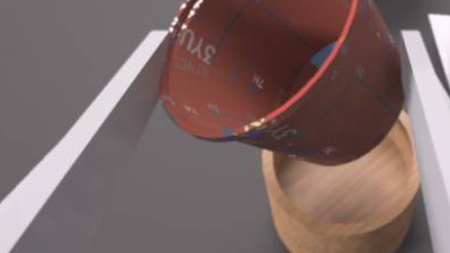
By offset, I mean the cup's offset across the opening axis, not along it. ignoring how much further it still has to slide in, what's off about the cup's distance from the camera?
it's too far
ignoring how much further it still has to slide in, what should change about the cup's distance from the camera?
make it closer
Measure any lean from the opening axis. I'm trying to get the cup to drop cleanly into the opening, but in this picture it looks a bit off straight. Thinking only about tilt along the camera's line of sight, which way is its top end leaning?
Toward the camera
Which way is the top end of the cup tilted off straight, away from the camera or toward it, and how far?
Toward the camera, 2 degrees
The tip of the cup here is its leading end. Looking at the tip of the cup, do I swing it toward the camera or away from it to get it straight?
Toward
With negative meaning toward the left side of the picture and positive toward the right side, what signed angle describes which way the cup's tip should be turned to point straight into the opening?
-31°
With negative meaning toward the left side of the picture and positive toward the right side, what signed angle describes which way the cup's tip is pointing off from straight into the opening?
+31°
